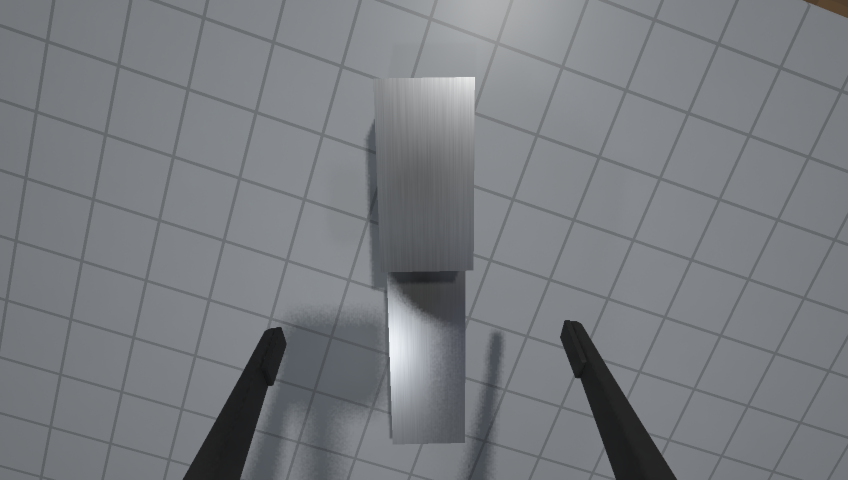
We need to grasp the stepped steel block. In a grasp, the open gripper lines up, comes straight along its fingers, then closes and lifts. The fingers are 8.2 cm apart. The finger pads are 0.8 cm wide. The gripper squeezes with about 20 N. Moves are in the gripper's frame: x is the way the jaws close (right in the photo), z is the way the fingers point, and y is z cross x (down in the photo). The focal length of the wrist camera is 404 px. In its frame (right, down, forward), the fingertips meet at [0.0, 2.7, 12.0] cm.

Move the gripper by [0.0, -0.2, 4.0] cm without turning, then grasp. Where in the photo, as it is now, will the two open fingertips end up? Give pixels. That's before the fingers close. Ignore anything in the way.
[313, 249] and [531, 244]

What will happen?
It's held firmly, and lifts cleanly.
